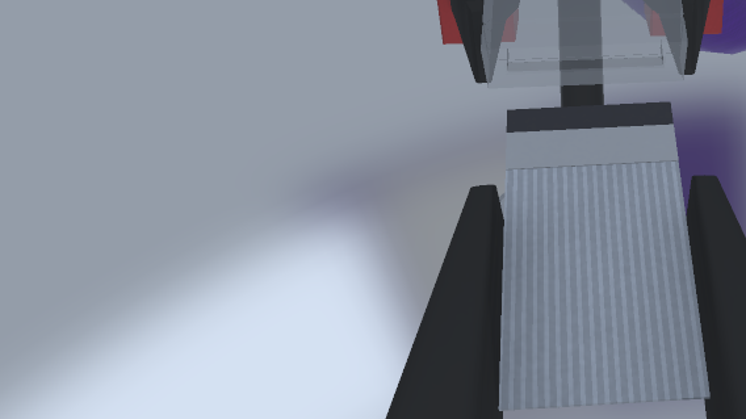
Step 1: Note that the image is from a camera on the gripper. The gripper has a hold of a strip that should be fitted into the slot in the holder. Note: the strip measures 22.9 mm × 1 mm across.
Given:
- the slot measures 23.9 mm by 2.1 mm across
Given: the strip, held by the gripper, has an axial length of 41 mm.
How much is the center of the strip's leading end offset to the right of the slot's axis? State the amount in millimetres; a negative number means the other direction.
0.3
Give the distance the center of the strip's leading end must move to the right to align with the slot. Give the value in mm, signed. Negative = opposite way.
-0.3
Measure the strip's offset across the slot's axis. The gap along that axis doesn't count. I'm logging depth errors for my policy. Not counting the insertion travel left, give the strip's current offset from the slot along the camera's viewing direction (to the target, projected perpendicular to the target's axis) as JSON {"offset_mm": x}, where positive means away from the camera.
{"offset_mm": -4.2}
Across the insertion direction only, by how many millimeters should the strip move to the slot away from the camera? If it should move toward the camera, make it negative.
+4.2 mm
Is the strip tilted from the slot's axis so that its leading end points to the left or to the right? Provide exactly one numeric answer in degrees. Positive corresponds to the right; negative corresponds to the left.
0
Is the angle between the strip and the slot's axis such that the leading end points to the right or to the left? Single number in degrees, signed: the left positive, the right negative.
0
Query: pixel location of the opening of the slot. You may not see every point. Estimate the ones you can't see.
(585, 65)
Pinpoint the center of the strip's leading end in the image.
(589, 107)
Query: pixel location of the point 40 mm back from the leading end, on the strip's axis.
(604, 394)
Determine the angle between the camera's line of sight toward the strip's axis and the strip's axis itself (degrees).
51 deg
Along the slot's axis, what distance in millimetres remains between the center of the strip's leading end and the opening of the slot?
11.7 mm
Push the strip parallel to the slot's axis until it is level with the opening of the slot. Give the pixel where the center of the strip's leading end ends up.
(586, 47)
